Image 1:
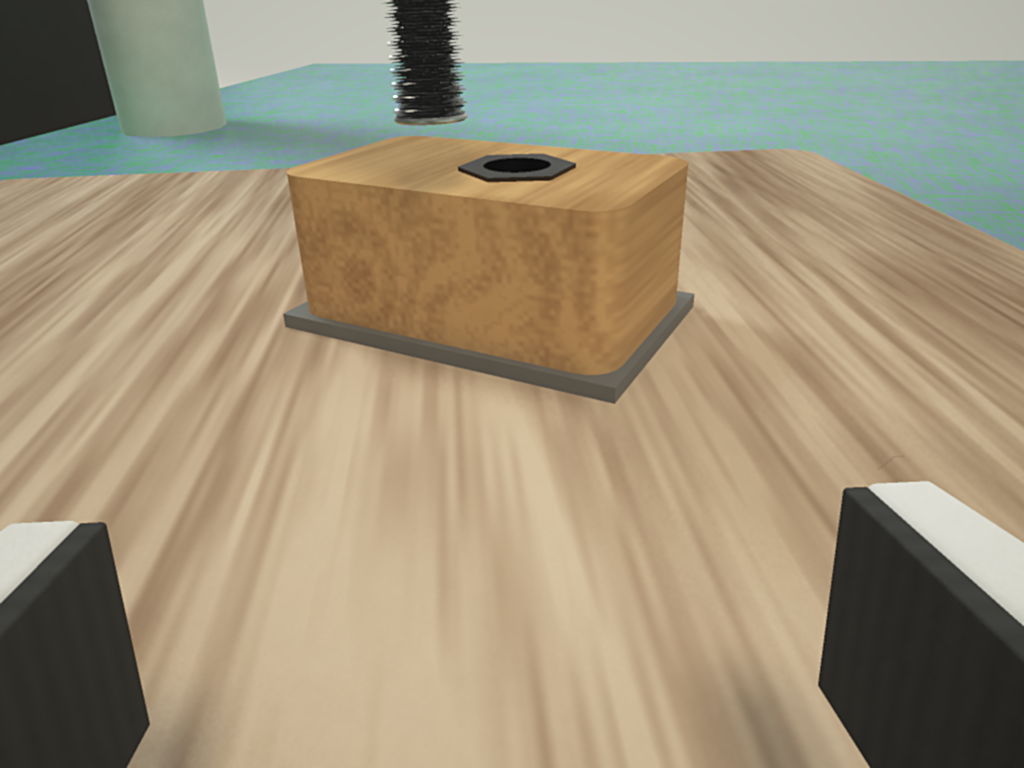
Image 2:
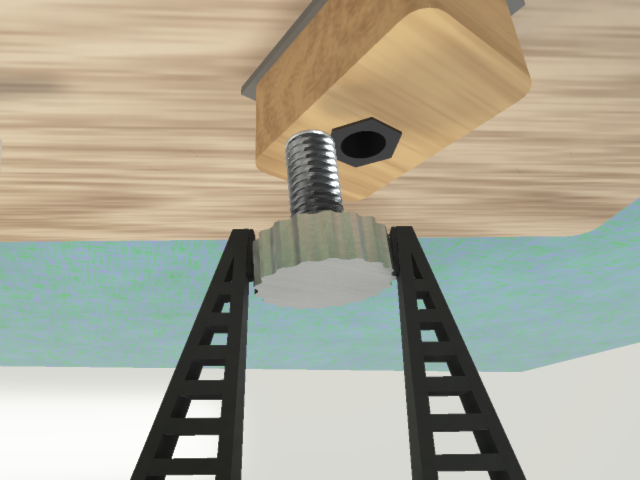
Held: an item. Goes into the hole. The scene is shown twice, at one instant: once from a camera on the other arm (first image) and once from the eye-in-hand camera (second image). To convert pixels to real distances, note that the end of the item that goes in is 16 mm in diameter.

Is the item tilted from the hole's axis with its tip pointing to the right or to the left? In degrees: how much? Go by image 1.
1° right
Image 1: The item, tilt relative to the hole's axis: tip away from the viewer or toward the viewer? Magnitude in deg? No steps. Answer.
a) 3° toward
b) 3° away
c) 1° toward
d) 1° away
a
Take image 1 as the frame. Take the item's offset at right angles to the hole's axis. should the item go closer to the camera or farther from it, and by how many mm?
farther from the camera, 22.3 mm
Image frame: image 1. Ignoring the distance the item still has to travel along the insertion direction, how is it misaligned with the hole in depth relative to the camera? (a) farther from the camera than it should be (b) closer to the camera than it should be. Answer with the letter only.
b
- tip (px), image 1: (431, 120)
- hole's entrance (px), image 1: (517, 164)
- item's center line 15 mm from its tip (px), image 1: (424, 43)
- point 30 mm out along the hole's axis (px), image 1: (514, 31)
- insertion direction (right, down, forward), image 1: [0.02, 0.88, 0.48]
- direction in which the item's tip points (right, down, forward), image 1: [0.04, 0.90, 0.43]
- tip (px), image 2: (309, 144)
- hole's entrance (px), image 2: (363, 145)
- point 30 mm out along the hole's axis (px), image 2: (371, 216)
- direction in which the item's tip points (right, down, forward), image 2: [-0.10, -0.89, 0.44]
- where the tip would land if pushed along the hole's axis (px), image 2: (307, 107)
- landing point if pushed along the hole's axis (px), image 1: (436, 190)
